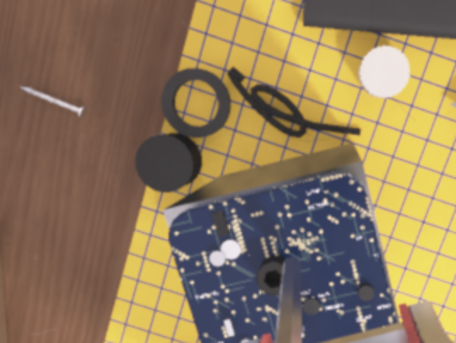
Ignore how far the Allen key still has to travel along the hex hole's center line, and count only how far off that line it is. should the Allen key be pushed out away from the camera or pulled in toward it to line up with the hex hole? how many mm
pushed out away from the camera, 7.8 mm

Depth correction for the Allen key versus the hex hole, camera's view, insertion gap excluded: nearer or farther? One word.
farther

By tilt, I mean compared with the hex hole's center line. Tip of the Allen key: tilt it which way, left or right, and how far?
4° to the right

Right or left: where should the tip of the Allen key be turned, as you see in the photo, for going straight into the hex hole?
right

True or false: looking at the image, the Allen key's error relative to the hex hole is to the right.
True

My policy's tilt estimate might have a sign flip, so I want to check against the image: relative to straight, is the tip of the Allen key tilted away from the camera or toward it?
The tip is tilted away from the camera.

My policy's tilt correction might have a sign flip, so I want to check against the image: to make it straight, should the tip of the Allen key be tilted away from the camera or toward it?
The tip should be tilted toward the camera.
